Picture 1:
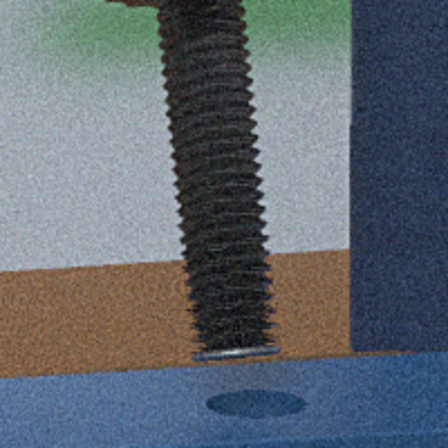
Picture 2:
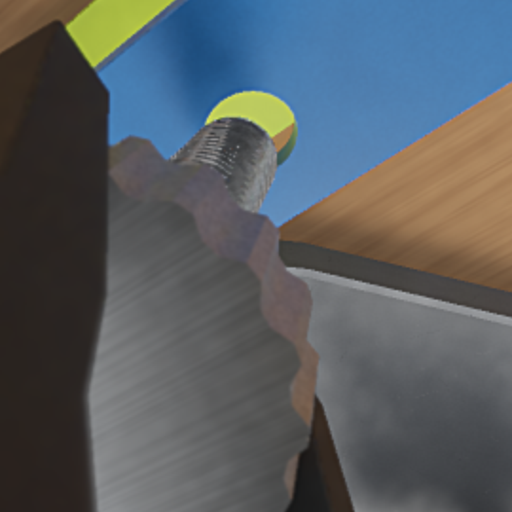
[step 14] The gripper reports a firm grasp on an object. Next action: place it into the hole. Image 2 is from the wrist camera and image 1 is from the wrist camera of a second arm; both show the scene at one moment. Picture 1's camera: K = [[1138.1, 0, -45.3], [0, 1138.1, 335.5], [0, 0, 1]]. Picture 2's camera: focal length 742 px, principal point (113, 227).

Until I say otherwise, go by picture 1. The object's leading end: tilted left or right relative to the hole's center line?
right

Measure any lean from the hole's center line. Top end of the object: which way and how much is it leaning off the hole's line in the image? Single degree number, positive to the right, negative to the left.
-5°

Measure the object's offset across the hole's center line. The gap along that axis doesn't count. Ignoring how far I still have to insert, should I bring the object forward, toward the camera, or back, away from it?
I should bring it forward.

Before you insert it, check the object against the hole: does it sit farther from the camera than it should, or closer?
Farther

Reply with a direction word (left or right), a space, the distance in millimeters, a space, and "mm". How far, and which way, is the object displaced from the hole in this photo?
left 3 mm

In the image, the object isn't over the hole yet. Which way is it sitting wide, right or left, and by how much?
Left, 3 mm

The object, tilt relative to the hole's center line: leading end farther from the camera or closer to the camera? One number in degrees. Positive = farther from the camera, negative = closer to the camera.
-16

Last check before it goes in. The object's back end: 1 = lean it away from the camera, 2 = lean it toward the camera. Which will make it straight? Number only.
2
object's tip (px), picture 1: (236, 357)
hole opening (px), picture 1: (255, 403)
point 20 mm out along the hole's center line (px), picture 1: (254, 292)
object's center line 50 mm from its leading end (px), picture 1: (207, 80)
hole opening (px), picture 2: (250, 135)
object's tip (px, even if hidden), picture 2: (233, 158)
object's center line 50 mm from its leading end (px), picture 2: (162, 257)
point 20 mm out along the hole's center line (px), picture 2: (256, 186)
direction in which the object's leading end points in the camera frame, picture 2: [0.31, -0.32, 0.90]
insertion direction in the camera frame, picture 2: [0.11, -0.53, 0.84]
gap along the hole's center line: 8 mm
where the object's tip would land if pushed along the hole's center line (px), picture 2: (232, 138)
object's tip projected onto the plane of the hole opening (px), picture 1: (236, 402)
